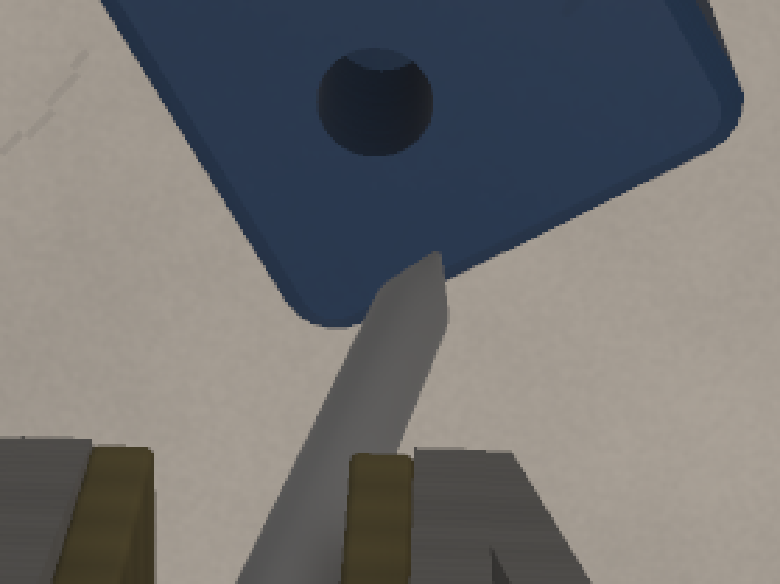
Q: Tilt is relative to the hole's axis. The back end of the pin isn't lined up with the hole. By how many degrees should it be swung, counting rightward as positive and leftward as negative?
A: +12°
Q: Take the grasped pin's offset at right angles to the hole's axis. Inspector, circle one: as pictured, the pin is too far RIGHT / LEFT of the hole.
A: Right
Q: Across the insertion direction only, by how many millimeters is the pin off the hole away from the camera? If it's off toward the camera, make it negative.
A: +4.8 mm
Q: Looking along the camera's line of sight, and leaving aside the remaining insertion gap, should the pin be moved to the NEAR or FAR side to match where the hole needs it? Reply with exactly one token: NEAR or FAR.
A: NEAR
